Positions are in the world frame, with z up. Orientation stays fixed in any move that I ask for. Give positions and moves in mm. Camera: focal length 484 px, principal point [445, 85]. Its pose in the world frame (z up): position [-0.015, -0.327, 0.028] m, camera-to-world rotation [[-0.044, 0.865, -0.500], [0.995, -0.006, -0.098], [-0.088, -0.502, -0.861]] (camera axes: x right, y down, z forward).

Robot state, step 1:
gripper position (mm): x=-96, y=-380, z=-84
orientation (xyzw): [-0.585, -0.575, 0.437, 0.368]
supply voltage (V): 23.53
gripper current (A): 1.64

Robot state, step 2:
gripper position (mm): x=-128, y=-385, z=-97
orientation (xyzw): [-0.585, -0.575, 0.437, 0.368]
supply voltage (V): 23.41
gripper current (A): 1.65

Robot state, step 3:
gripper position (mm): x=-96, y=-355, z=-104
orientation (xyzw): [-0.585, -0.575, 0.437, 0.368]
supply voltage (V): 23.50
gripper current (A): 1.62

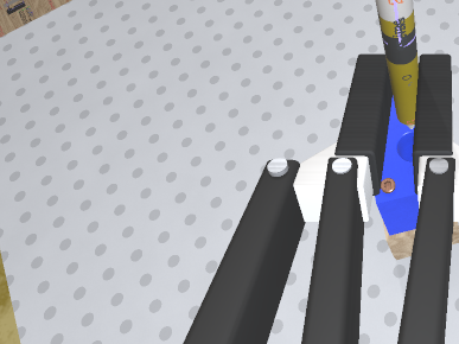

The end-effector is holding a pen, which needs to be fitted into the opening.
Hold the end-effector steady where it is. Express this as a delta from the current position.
x=0, y=0, z=0

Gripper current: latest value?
1.62 A

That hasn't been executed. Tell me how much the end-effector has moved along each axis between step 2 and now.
x=32, y=30, z=-7
